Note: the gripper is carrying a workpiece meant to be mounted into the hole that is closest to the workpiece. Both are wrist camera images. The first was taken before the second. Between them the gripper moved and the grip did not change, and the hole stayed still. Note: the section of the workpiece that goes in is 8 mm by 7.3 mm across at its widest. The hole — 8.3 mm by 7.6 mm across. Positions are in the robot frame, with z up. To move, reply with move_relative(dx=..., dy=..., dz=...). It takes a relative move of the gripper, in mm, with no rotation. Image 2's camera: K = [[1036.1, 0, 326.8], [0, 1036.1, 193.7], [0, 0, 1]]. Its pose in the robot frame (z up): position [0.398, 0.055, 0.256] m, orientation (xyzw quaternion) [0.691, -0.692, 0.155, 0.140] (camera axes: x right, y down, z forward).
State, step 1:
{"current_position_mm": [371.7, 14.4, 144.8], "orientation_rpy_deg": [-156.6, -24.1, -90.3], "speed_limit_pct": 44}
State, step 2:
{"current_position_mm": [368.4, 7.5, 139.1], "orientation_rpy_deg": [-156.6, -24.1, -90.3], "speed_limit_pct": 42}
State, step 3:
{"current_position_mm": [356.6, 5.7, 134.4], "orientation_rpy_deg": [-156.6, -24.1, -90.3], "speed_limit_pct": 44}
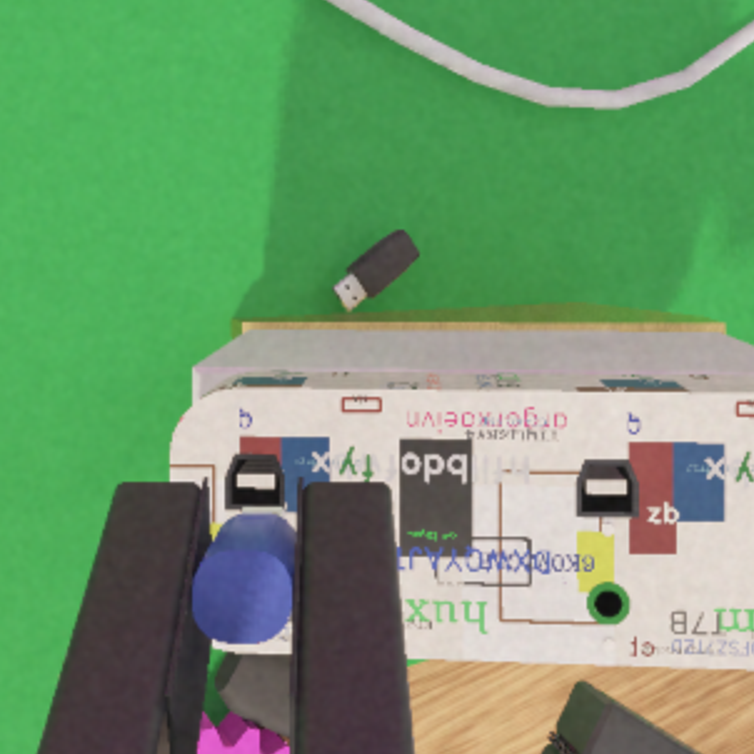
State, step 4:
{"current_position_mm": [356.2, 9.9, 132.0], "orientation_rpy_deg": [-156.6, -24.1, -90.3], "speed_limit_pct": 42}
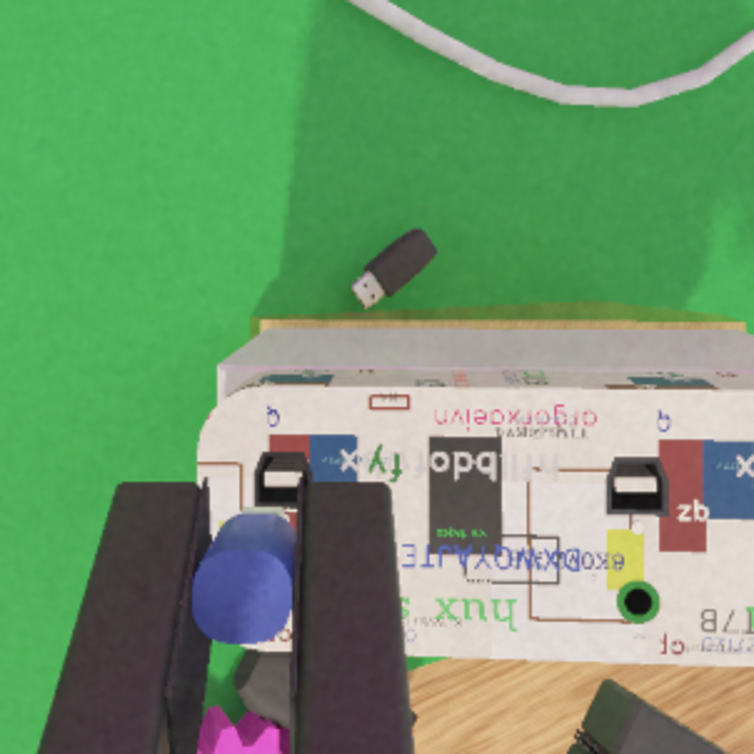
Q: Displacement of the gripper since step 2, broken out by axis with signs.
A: [-12.2, 2.4, -7.1]
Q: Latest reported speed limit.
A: 42%
